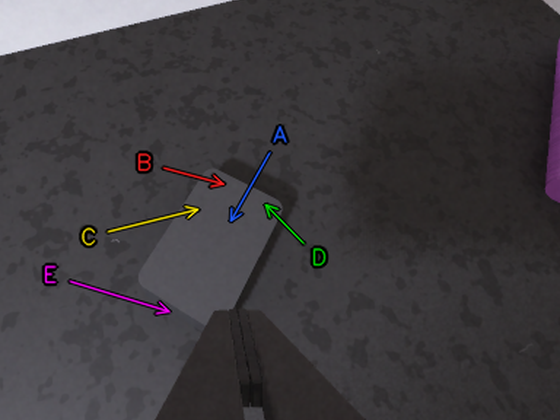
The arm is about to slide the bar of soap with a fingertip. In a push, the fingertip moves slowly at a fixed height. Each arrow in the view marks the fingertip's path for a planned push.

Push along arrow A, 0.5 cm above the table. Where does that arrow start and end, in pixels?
From (269, 152) to (230, 220)

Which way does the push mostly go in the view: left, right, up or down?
down

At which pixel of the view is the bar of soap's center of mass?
(213, 247)

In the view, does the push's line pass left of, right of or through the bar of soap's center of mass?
Through it

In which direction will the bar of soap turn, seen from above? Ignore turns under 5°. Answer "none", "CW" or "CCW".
none
